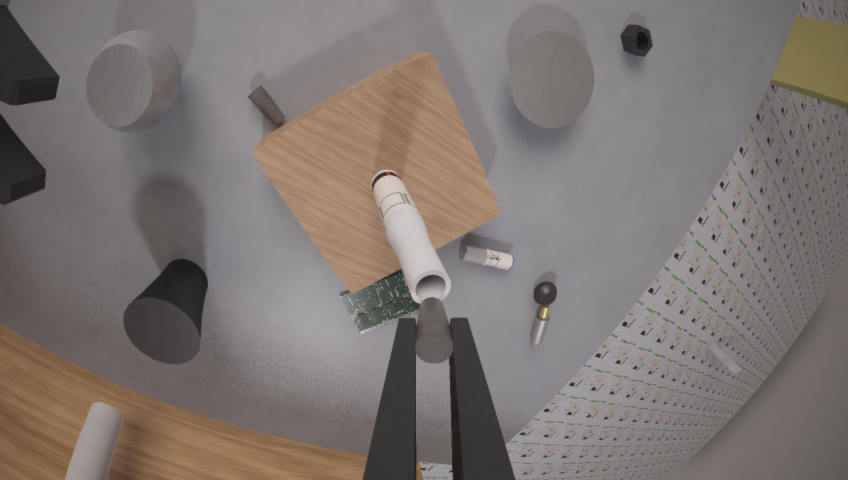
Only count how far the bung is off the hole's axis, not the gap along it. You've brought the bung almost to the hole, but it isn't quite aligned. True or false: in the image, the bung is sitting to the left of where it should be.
True

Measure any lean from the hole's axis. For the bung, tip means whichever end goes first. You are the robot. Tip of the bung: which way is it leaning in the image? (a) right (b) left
a

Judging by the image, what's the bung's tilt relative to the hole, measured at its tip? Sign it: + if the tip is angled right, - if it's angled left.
8°

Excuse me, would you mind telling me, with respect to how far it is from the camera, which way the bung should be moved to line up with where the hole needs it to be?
Nearer the camera

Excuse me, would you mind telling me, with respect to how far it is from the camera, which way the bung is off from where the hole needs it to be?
Too far from the camera

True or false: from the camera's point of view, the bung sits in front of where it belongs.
False

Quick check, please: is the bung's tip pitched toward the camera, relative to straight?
No

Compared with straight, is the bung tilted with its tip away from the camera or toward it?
It's tilted with its tip away from the camera.
